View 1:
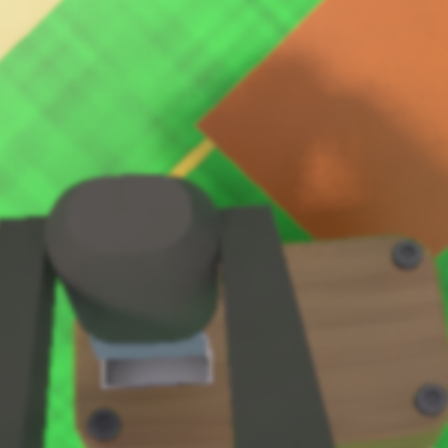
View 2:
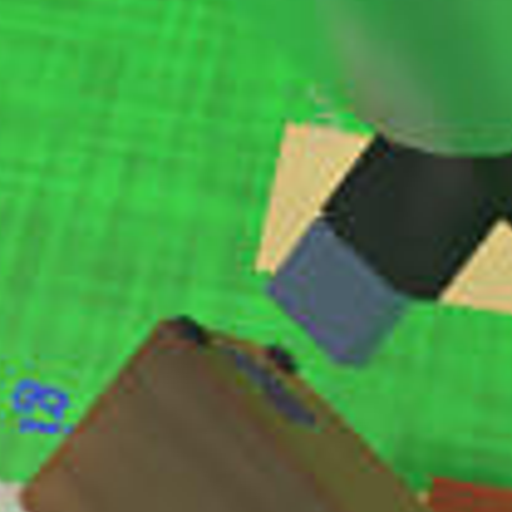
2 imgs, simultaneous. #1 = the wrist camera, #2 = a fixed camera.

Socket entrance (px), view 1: (156, 350)
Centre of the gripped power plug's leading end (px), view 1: (150, 322)
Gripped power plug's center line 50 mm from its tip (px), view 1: (129, 212)
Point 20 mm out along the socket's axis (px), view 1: (148, 305)
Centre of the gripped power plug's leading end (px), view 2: (320, 330)
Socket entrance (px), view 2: (272, 388)
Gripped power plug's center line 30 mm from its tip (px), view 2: (442, 170)
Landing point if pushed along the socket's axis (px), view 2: (273, 387)
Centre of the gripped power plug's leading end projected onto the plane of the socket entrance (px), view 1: (154, 346)
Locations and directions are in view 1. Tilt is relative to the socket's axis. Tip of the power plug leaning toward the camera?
No
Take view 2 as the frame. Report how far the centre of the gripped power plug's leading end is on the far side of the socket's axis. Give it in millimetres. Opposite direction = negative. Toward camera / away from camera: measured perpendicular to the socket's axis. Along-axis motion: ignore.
0.8
